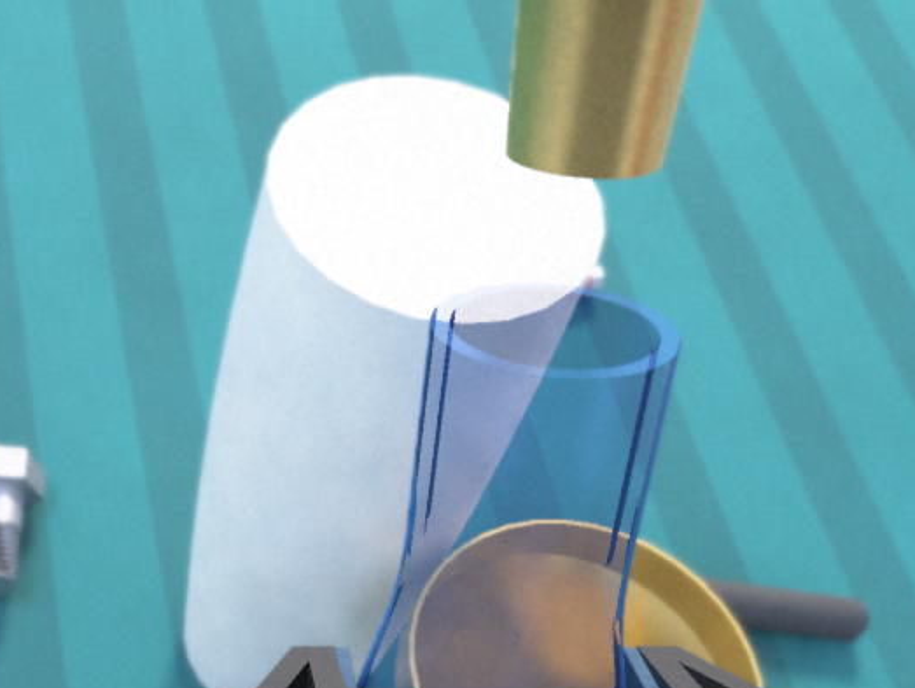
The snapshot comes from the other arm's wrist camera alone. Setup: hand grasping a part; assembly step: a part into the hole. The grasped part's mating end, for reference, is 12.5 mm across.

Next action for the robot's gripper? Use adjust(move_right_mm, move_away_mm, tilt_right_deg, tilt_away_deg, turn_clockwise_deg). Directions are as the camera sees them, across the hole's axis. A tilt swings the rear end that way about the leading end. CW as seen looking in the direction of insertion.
adjust(0.0, 0.0, 0, 0, 0)
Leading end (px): (582, 156)
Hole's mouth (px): (553, 327)
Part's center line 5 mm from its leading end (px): (596, 75)
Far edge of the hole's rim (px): (559, 291)
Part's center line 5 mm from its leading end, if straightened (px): (596, 75)
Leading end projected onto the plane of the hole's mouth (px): (553, 327)
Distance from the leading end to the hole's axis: 0.0 mm
